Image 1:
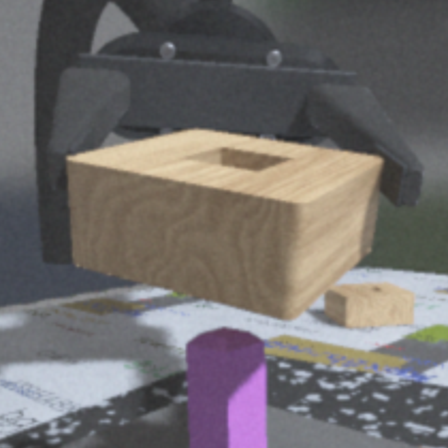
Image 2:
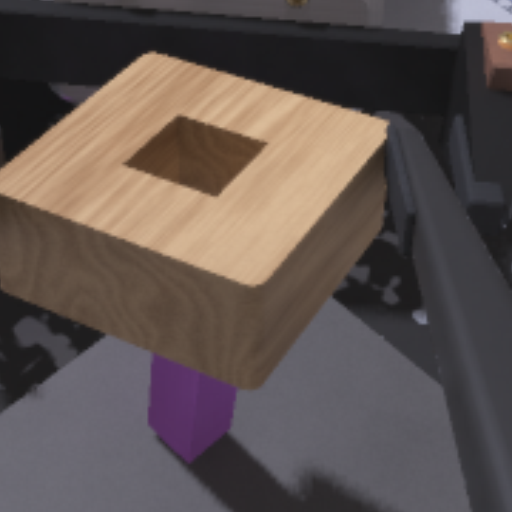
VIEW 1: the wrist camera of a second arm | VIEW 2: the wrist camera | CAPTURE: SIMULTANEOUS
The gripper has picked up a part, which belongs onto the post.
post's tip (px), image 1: x=224, y=332
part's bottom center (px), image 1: x=233, y=256
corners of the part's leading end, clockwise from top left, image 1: x=68, y=265, x=193, y=211, x=373, y=249, x=292, y=324
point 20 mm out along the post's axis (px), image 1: x=221, y=225
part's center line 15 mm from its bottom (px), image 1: x=237, y=175
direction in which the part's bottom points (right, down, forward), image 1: [-0.07, 0.89, 0.45]
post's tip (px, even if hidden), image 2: x=203, y=301
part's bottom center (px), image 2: x=196, y=255
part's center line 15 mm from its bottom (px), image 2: x=196, y=172
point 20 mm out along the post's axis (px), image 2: x=213, y=219
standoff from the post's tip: 14.0 mm
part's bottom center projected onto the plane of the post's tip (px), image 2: x=190, y=310
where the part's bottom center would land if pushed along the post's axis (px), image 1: x=234, y=329

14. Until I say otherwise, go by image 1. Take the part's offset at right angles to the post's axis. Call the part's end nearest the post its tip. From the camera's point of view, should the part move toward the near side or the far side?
Toward the near side.

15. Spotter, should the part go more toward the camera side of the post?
Yes

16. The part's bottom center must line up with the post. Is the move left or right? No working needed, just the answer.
left

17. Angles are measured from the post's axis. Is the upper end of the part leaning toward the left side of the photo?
No

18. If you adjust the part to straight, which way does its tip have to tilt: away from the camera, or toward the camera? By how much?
Toward the camera, 13 degrees

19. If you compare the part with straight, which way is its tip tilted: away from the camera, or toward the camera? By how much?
Away from the camera, 13 degrees

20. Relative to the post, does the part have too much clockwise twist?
No.

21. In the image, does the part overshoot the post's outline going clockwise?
No.

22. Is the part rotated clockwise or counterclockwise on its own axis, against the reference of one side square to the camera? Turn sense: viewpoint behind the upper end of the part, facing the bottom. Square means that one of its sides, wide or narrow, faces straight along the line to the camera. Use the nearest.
clockwise

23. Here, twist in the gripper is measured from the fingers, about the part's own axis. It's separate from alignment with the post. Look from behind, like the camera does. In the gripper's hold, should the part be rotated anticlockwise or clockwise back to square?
It should be rotated anticlockwise by 31 degrees.
